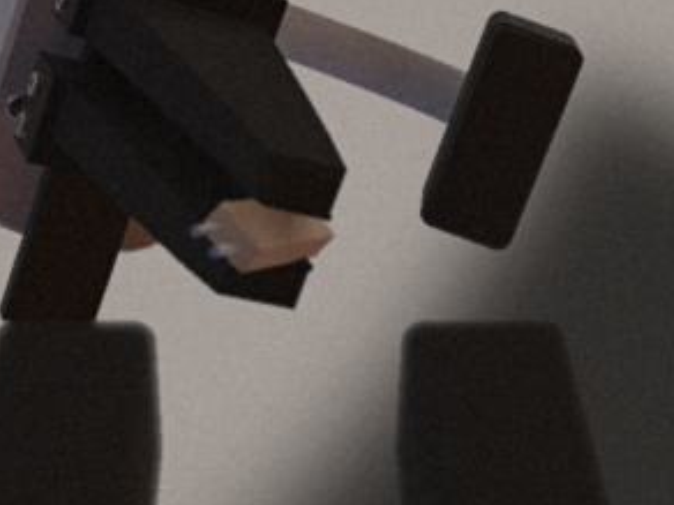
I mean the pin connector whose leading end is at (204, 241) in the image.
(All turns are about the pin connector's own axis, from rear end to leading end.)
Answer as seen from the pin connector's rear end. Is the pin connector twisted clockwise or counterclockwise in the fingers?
counterclockwise
